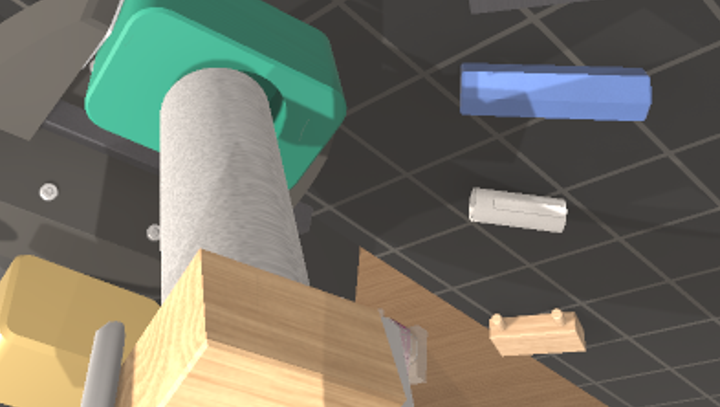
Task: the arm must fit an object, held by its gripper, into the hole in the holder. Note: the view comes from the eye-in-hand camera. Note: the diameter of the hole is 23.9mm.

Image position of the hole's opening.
[234, 115]
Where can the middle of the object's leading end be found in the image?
[215, 115]
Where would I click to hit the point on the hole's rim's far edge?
[235, 157]
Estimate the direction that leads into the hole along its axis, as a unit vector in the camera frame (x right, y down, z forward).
[-0.10, -0.51, 0.85]
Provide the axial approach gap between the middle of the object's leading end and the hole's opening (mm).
6.5 mm
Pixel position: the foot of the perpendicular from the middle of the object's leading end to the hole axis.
[235, 131]
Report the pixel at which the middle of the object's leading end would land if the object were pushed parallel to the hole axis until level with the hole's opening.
[215, 99]
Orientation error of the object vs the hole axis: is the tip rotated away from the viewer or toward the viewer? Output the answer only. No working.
away
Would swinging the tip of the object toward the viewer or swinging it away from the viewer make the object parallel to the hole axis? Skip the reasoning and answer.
toward
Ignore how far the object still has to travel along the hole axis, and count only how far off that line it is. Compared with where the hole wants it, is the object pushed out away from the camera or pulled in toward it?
Pulled in
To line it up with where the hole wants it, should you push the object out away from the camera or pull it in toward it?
Push out
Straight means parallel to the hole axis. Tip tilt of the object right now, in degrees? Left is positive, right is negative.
+3°
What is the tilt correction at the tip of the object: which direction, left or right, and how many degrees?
Right, 3°
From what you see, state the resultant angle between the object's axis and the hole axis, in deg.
4°
